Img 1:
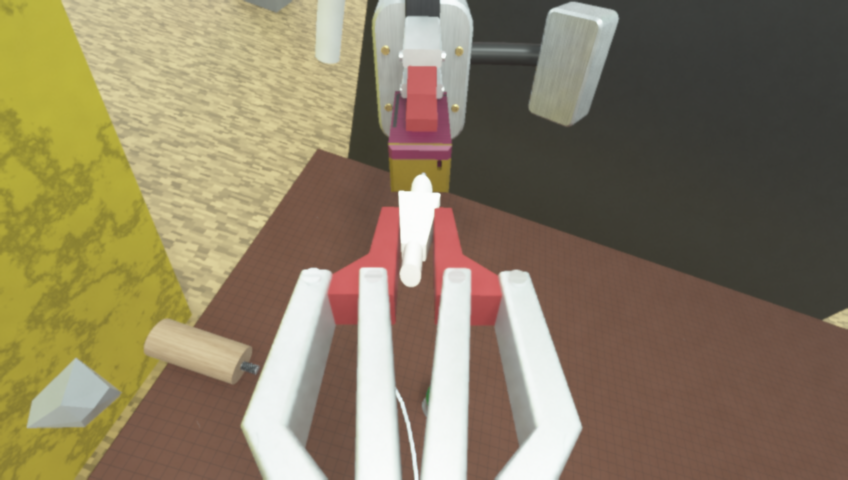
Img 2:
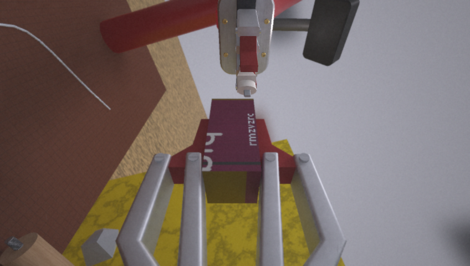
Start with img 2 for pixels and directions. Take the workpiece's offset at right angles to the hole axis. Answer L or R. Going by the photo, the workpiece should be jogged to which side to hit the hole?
L

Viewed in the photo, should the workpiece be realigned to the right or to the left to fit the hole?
Left

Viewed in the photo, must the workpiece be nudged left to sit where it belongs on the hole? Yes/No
Yes

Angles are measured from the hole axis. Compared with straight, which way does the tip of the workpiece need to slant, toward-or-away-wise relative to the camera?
Away from the camera

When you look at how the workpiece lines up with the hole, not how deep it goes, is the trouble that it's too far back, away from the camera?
Yes

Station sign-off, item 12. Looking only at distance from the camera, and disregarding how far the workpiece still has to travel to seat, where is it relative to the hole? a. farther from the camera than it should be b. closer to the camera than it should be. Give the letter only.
a

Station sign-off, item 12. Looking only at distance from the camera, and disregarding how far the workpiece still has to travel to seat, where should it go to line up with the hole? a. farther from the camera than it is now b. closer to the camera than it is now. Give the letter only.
b
